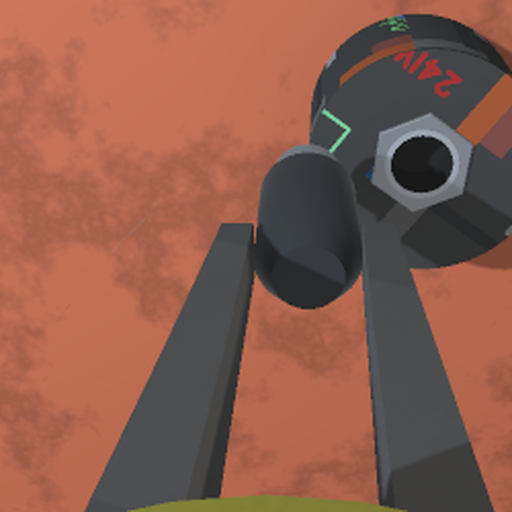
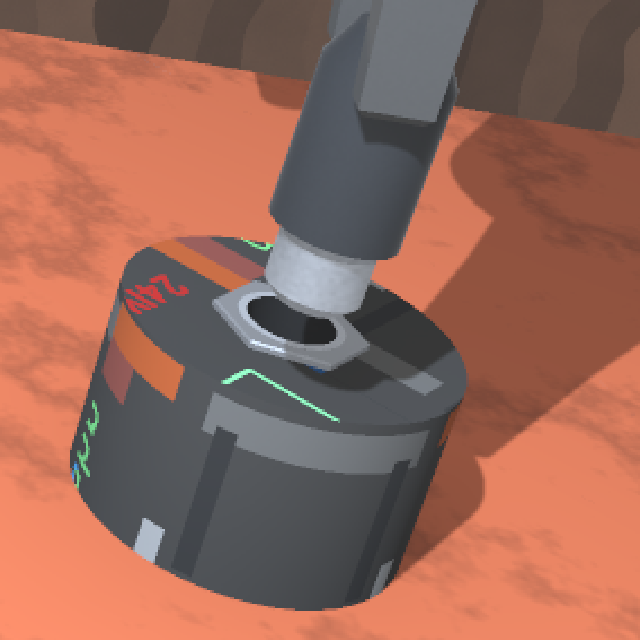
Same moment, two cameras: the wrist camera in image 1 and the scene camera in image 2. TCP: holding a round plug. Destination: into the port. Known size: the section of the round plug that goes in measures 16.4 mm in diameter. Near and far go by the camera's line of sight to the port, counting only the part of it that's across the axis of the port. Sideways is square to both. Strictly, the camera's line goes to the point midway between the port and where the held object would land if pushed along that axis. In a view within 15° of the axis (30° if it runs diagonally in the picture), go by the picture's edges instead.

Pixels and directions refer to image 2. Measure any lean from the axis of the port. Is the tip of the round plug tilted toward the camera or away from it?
toward
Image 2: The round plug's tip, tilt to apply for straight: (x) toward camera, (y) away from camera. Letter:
y
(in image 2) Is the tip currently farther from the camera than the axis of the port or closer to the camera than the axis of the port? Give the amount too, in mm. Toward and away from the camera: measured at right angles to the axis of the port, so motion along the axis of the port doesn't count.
Closer, 31.2 mm
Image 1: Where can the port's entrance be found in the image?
(422, 164)
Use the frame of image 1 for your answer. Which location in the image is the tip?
(307, 170)
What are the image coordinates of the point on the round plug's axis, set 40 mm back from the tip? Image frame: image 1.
(308, 252)
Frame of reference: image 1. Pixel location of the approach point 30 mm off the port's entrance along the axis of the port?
(434, 213)
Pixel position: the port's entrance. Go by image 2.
(291, 320)
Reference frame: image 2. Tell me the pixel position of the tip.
(308, 300)
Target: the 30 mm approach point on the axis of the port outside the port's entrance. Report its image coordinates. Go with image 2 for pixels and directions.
(339, 177)
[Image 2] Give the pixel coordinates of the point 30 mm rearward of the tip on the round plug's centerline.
(364, 140)
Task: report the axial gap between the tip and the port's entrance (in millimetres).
19.6 mm
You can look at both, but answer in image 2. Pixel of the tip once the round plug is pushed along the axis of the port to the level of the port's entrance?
(274, 398)
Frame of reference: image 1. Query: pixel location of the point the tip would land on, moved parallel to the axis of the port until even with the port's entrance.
(309, 141)
